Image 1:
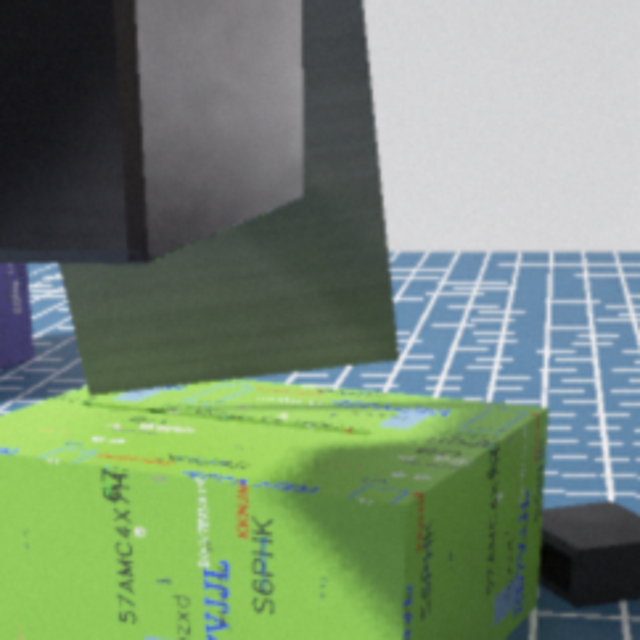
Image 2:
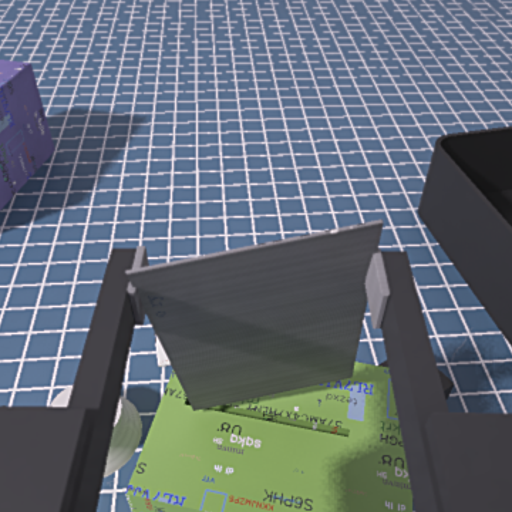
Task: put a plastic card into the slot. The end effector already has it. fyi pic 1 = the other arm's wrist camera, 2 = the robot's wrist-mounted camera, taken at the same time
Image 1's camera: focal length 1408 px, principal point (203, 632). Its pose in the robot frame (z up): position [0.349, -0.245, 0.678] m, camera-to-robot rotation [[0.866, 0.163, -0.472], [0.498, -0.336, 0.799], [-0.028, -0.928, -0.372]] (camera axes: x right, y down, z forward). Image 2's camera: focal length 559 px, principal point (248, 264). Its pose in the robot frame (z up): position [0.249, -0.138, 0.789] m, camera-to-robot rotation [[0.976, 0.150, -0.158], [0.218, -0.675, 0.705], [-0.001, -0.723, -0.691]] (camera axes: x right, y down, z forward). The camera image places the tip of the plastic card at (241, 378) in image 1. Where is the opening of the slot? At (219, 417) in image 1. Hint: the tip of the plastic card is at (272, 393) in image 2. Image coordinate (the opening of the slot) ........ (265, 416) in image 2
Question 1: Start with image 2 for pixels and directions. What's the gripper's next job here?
Swing the plastic card's back end 4° right and 13° away from the camera, pivoting on its bottom. Turn it 23° clockwise, as seen from its back end. Shift the plastic card 2 mm left and 6 mm towards the camera. Then push it straight in.

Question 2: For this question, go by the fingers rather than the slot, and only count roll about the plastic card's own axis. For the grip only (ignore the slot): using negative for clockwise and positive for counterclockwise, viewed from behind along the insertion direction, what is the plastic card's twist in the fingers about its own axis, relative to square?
12°

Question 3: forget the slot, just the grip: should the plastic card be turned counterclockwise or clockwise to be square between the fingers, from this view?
clockwise

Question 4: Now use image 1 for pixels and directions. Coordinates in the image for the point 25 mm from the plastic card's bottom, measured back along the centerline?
(217, 236)

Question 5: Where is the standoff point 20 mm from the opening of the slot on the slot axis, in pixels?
(216, 299)

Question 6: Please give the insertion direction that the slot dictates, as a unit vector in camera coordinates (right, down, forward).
[0.03, 0.93, 0.37]

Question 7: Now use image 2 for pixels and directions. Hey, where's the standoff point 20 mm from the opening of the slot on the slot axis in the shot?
(266, 382)

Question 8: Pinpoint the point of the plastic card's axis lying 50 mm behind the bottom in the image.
(264, 325)

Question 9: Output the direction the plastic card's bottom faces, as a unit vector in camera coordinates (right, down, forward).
[0.08, 0.55, 0.83]

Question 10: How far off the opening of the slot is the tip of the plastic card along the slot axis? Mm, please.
6 mm

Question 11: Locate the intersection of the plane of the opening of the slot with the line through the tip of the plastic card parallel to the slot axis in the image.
(272, 402)

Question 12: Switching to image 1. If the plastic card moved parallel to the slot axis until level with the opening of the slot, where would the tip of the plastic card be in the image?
(242, 411)

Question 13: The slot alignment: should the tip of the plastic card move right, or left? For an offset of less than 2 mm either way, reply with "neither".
Left
